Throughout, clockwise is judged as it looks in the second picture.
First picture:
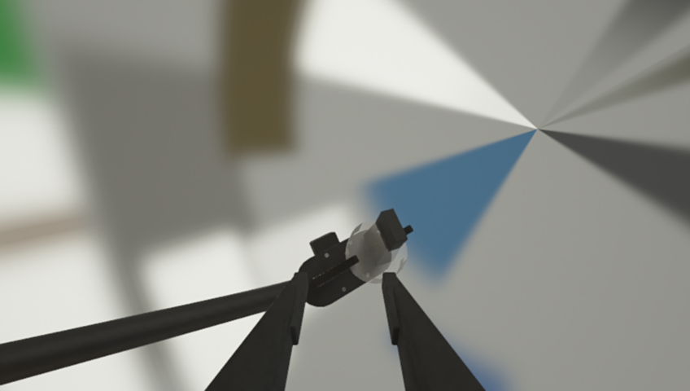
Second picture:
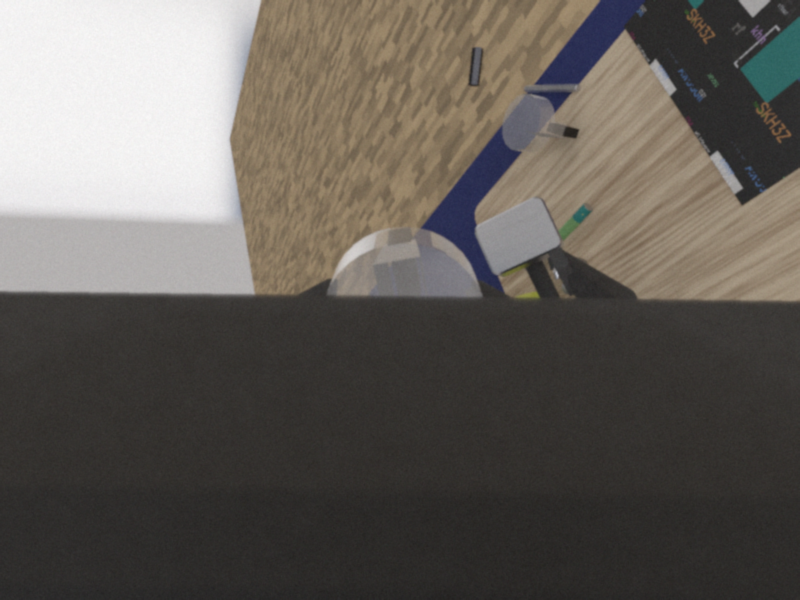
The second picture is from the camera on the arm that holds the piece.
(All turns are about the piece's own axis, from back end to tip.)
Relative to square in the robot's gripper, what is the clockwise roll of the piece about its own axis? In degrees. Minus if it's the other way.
-11.1
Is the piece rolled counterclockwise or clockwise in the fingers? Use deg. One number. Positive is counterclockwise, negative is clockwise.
11.1
